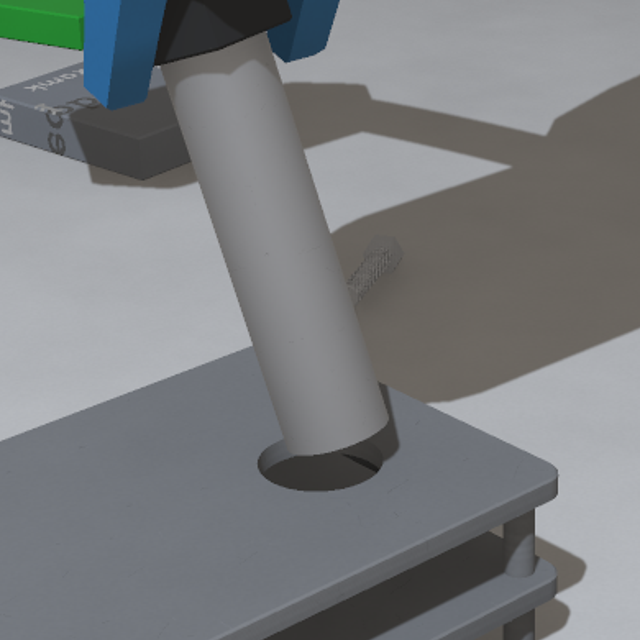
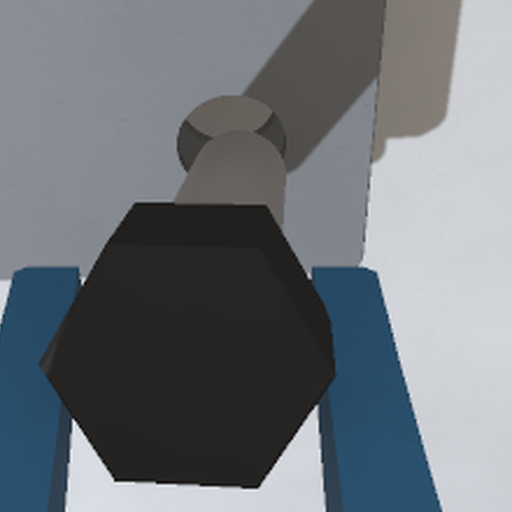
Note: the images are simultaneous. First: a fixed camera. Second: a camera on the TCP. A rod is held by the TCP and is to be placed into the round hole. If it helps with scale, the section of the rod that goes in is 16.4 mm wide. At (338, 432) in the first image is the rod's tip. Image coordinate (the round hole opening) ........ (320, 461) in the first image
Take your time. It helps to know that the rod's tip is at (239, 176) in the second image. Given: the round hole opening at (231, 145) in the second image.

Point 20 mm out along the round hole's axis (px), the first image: (315, 344)
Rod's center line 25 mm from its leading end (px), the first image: (289, 282)
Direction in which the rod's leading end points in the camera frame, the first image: [0.29, 0.92, 0.26]
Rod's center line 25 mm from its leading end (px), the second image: (228, 214)
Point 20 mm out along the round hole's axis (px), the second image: (235, 203)
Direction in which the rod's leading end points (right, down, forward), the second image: [0.11, -0.26, 0.96]
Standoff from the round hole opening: 5.7 mm
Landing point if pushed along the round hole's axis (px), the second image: (238, 160)
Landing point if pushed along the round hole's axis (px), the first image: (339, 465)

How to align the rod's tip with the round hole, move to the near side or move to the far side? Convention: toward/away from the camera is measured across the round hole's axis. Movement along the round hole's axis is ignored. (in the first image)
Far side

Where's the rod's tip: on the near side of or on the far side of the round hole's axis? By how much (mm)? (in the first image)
1.7 mm to the near side

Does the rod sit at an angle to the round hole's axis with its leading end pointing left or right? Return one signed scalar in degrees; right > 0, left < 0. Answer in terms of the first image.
15

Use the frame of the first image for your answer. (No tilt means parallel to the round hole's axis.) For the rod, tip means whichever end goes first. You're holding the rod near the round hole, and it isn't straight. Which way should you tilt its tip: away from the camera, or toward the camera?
away

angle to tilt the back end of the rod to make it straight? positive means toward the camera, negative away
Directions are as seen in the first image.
+9°
